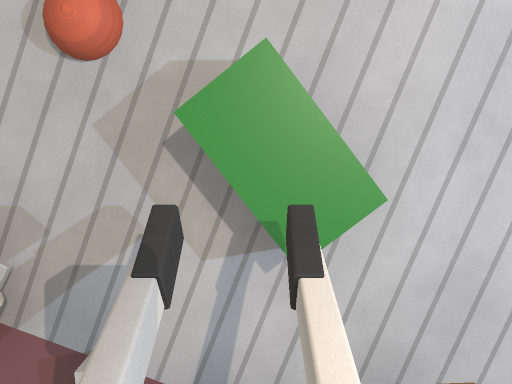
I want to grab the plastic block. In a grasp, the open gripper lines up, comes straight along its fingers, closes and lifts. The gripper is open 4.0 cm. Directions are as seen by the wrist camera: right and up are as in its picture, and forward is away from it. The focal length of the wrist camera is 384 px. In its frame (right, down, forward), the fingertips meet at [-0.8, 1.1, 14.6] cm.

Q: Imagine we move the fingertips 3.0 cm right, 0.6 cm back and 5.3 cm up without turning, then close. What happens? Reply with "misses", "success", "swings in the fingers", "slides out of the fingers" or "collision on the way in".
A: misses

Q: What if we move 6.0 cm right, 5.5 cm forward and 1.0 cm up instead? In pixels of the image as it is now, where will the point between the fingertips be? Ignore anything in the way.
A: [354, 195]

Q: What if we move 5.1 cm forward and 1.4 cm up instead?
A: [239, 188]

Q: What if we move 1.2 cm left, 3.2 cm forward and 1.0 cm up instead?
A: [211, 194]

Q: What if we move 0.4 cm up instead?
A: [233, 212]
